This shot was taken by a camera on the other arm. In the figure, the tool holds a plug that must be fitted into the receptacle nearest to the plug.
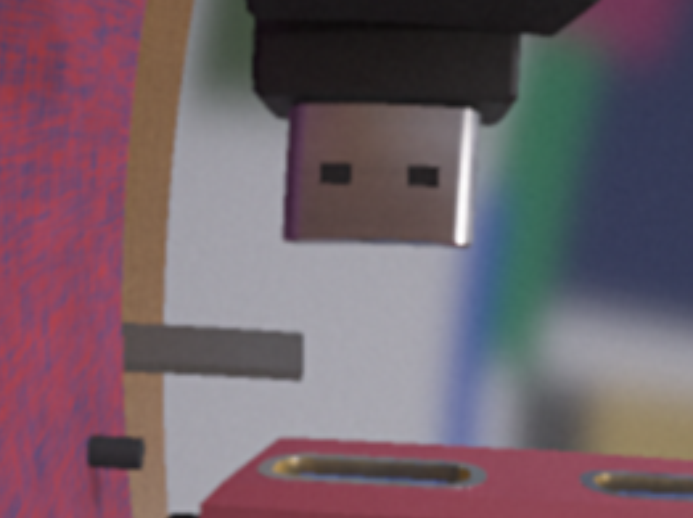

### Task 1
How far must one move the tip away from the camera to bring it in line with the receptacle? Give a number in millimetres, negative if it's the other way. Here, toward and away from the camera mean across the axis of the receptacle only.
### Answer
-2
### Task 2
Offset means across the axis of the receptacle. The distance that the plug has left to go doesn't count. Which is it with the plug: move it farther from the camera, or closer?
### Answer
Move it closer to the camera, 2 mm.
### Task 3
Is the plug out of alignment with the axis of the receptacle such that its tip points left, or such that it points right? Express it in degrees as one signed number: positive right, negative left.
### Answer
0
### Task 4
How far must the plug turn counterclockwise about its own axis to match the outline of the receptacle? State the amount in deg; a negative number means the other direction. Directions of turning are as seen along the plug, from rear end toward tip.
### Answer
-6
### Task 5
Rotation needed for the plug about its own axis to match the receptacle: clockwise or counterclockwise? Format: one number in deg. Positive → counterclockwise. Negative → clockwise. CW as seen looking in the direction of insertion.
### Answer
-6
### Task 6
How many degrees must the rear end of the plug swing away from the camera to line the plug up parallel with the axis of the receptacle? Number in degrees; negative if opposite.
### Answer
2
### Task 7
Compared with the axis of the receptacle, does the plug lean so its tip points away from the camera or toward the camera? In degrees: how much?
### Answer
away, 2°
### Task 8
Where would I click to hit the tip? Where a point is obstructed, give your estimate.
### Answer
[376, 244]
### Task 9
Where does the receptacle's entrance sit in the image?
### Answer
[371, 470]
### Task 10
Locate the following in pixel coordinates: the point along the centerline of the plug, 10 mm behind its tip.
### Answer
[384, 110]
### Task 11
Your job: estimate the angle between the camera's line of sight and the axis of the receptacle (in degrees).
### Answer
75°
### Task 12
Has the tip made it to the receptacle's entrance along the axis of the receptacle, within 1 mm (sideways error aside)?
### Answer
no
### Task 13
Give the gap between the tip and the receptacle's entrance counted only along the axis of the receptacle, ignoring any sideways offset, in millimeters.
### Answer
16 mm
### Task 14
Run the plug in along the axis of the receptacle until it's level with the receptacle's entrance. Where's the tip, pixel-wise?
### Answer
[369, 462]
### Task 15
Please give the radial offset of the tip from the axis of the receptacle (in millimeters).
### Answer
2 mm
